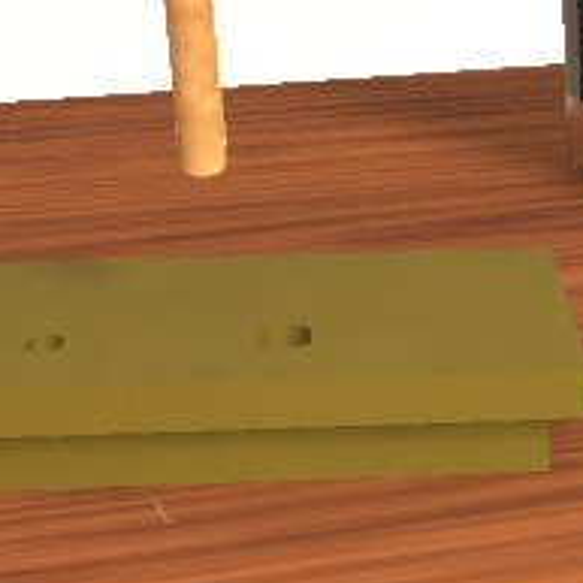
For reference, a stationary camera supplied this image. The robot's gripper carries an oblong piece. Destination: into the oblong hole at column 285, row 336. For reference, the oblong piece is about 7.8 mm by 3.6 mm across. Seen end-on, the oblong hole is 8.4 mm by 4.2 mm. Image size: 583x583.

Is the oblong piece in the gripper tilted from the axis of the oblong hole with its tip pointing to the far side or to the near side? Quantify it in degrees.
17 deg to the far side
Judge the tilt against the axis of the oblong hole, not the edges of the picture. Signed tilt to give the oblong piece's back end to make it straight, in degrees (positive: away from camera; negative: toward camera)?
+17°
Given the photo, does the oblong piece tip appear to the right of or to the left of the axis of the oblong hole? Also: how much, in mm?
5 mm left
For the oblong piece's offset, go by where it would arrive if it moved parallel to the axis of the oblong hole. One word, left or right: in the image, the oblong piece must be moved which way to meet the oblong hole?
right
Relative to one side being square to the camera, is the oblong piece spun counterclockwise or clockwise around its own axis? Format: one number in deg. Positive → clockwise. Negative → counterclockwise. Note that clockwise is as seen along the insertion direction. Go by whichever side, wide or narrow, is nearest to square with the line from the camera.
4
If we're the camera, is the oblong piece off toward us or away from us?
away from us
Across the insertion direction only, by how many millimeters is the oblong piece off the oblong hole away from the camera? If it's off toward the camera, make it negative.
+5 mm
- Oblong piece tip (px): [202, 154]
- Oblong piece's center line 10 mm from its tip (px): [191, 35]
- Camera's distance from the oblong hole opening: 28.5 cm
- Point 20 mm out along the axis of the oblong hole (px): [266, 81]
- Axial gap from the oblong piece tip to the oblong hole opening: 14 mm
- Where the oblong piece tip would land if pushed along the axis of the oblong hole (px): [216, 324]
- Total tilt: 17 deg
